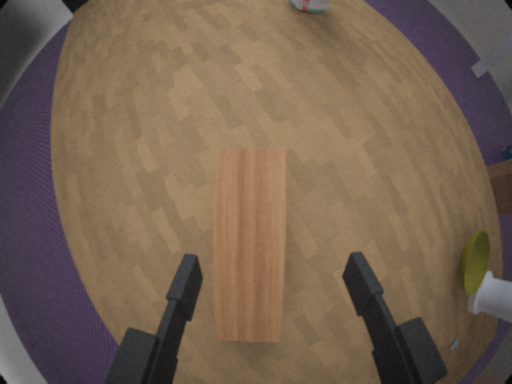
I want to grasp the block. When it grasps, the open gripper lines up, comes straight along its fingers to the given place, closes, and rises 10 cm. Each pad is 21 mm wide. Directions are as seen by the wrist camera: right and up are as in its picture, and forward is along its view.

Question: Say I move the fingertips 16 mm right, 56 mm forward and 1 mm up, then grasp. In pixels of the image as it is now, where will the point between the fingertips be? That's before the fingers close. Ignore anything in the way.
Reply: (286, 244)

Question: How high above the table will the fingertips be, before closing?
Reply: 19 mm

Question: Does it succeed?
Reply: No.

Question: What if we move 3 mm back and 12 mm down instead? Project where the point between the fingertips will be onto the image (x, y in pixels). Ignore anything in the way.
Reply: (275, 287)

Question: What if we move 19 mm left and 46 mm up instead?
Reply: (243, 196)

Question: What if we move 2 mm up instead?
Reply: (275, 266)
